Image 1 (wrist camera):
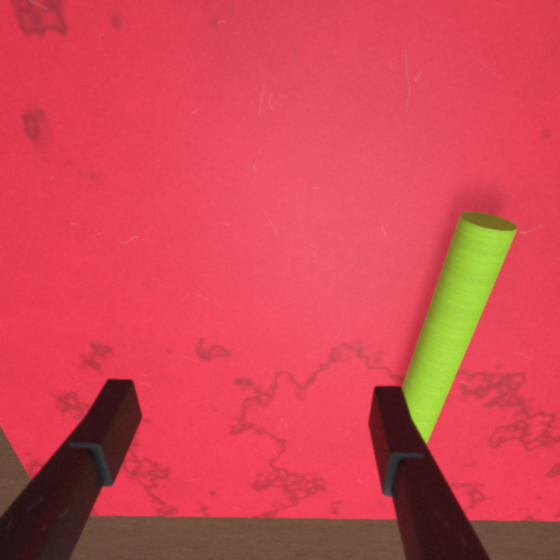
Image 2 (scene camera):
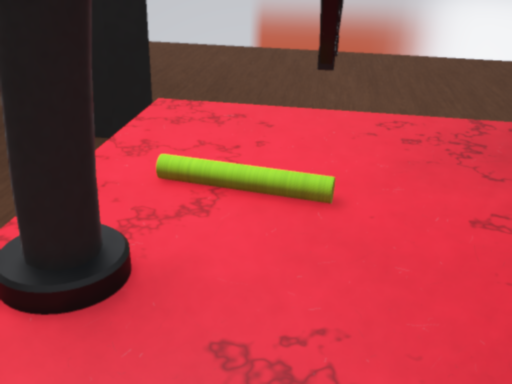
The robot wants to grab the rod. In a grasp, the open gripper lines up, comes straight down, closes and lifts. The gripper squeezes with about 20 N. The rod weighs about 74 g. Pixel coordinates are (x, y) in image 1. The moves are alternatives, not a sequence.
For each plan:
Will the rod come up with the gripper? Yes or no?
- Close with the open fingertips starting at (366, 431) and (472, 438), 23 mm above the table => No
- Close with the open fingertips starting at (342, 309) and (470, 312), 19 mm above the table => No
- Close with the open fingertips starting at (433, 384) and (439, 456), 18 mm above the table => No
